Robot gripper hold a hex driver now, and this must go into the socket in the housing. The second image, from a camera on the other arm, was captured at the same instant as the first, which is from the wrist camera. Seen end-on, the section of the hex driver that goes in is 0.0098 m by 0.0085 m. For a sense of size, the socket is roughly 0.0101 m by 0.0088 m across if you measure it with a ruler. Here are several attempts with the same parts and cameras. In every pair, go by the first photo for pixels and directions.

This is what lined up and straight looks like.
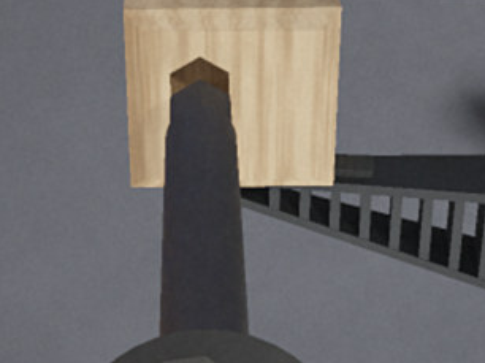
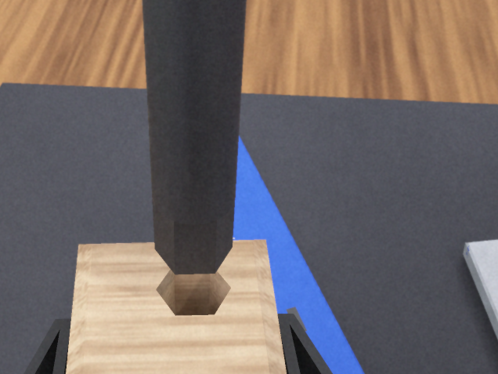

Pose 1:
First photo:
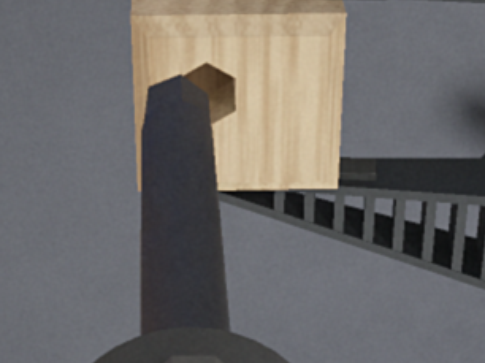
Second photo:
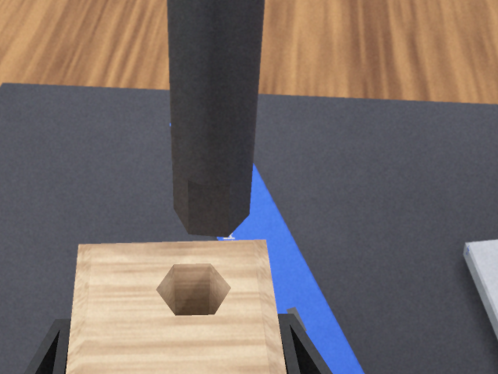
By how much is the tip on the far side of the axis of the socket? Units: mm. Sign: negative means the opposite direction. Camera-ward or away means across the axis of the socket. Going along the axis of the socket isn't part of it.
-2.5
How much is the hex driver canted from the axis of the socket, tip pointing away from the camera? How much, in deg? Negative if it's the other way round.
0
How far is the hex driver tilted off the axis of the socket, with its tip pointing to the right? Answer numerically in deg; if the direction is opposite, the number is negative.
-1
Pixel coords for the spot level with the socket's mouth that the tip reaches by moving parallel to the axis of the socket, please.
[175, 79]

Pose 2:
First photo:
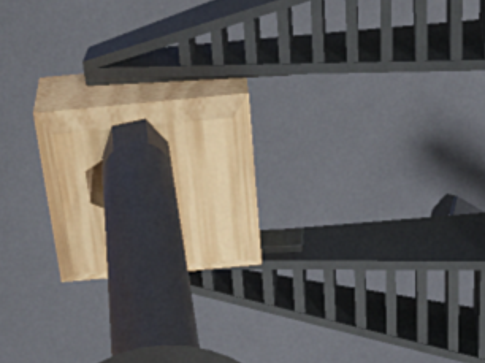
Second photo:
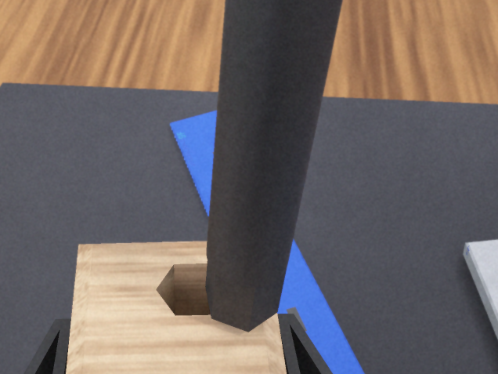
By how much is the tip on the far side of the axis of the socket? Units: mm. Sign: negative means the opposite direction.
-6.4
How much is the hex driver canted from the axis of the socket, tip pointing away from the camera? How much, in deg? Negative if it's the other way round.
2
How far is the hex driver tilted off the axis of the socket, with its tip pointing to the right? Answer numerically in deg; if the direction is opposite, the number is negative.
-3
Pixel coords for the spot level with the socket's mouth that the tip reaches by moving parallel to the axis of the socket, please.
[135, 144]

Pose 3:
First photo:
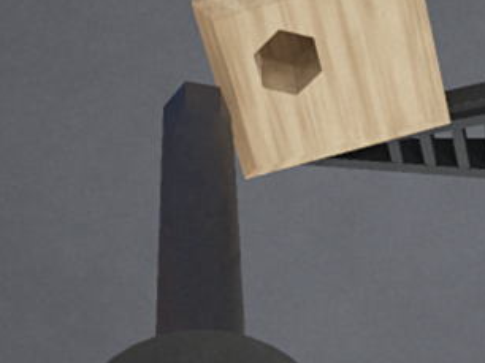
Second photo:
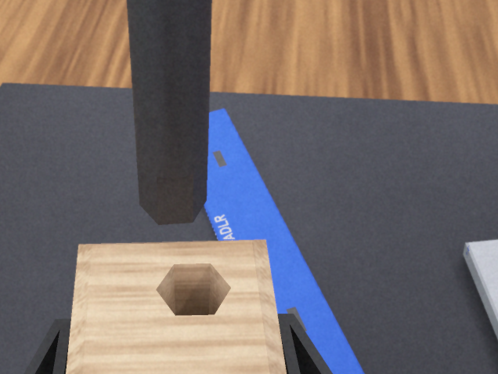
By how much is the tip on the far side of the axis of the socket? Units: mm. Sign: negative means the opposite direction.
5.3
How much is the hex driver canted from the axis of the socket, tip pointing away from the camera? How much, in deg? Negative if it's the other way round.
0
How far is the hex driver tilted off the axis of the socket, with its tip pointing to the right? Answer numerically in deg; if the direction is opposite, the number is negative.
0
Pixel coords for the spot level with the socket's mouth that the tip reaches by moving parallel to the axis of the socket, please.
[197, 105]

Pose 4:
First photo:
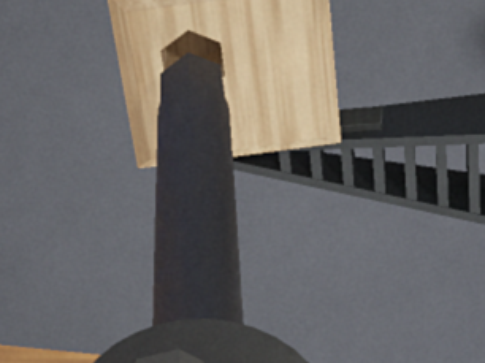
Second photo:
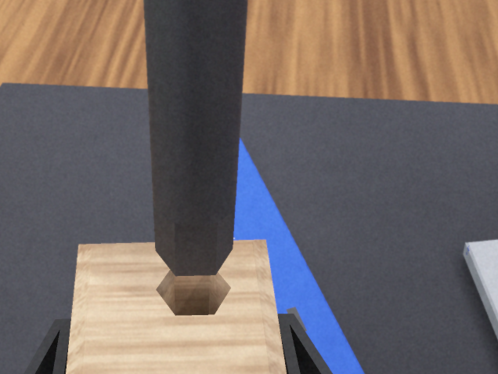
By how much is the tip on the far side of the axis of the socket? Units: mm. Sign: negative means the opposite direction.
-0.1
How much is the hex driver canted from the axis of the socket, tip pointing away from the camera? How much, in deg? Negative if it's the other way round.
0
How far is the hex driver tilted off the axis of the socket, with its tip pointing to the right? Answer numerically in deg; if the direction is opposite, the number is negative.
0
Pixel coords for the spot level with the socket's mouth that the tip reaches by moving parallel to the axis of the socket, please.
[192, 63]

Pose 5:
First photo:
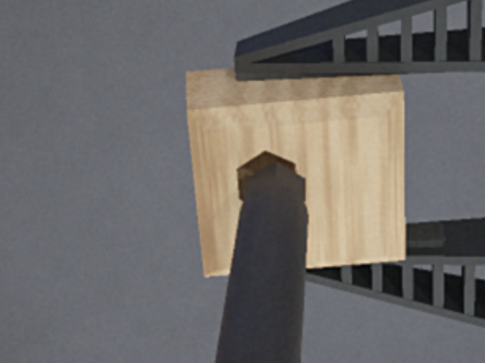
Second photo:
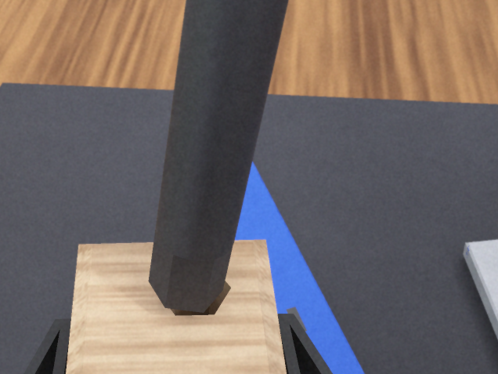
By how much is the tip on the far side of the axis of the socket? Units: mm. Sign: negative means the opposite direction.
1.2
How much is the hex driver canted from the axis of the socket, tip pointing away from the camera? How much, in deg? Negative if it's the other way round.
8
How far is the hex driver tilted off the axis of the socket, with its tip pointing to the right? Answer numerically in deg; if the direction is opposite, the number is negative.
4
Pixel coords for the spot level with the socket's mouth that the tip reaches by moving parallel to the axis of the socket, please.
[276, 188]
